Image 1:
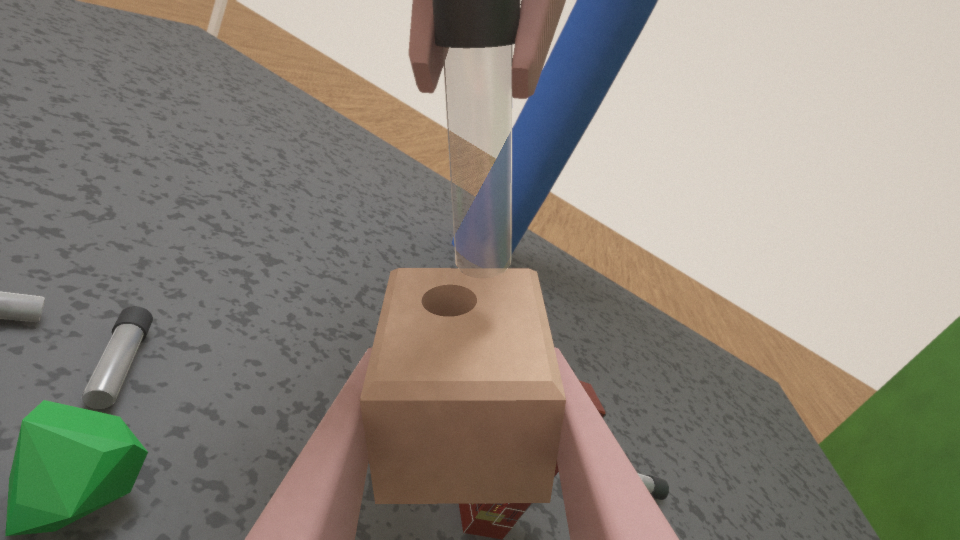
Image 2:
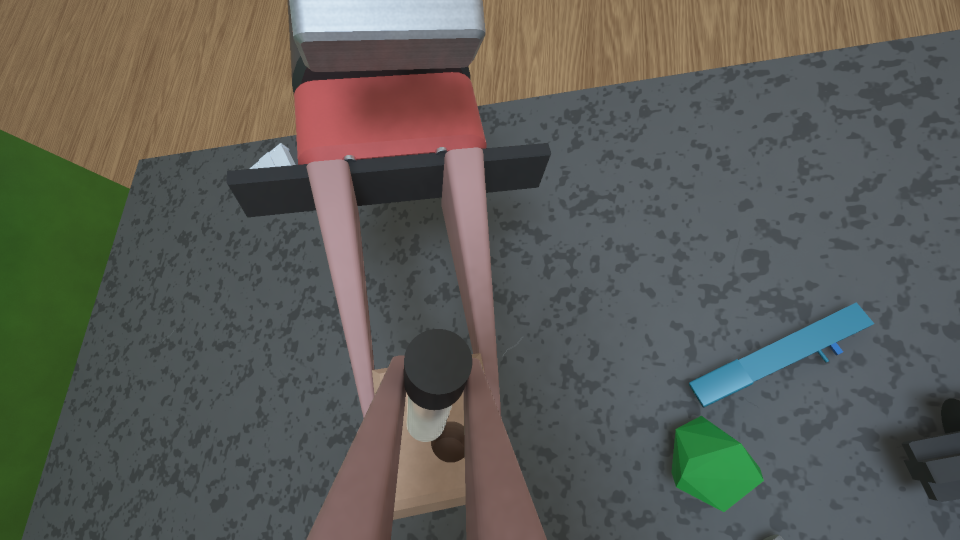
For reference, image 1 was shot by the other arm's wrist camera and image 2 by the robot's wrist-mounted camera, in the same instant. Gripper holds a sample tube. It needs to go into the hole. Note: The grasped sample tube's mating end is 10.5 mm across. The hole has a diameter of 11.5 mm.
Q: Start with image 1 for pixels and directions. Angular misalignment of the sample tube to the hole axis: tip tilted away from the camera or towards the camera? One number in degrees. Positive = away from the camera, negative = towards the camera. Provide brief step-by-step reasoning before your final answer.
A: If it were straight, the sample tube would be seen about 59° from end-on
It's seen about 60° from end-on
Its back end leans 60 - 59 = 1° away from the camera, so its tip points towards the camera
Answer: -1
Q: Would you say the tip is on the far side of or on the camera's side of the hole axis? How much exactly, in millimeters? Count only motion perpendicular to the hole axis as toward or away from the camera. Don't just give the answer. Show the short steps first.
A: Tip at [483, 265], hole at [449, 299]
Gap along the axis ≈ 10.9 mm
Pushed straight in, it lands at [482, 311]
Its miss has a component of 11.7 px towards the camera
Scale that way ≈ 2.88 px/mm
Offset = 11.7 / 2.88 = 4.1 mm
Answer: Camera's side, 4.1 mm
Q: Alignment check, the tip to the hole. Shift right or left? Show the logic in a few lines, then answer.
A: Tip at [483, 265], hole at [449, 299]
Gap along the axis ≈ 10.9 mm
Pushed straight in, it lands at [482, 311]
Its miss has a component of 32.8 px right
Scale that way ≈ 4.91 px/mm
Offset = 32.8 / 4.91 = 6.7 mm
Answer: Left
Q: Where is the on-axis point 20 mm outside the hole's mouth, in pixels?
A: [448, 211]
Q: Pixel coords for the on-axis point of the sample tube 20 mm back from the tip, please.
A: [480, 162]
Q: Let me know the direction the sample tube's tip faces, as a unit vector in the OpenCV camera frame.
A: [0.03, 0.85, 0.52]
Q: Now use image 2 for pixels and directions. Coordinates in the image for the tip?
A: [425, 422]
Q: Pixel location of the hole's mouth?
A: [450, 441]
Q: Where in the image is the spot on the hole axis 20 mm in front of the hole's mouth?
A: [454, 425]
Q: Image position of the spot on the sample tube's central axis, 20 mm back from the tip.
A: [429, 403]
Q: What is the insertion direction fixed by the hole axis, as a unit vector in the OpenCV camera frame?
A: [-0.09, 0.49, 0.86]
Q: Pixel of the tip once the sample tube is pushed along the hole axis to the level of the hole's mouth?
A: [425, 431]
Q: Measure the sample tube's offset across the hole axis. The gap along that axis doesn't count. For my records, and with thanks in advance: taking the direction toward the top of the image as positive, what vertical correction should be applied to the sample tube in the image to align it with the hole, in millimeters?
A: -2.7 mm
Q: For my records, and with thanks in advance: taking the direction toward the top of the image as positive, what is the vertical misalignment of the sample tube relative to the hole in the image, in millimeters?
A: +2.7 mm
